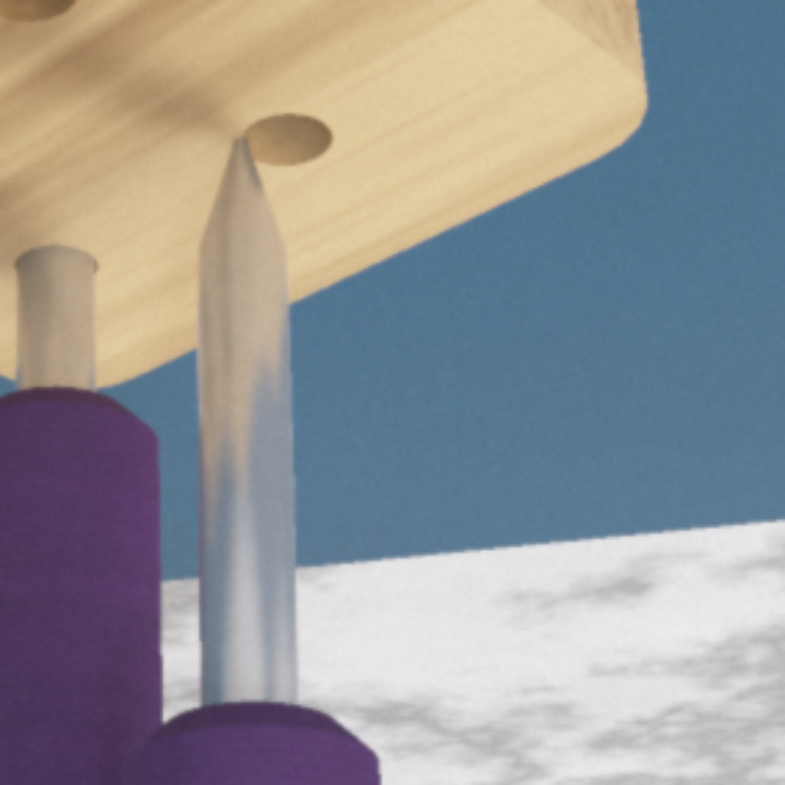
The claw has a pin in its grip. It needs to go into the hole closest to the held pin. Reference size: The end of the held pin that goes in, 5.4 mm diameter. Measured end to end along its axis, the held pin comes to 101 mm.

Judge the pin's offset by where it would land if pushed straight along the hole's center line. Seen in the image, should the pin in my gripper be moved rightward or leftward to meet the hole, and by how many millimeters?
Rightward, 2.8 mm

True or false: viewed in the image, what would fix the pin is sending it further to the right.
True

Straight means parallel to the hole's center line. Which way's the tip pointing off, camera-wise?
Away from the camera.

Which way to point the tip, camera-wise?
Toward the camera.
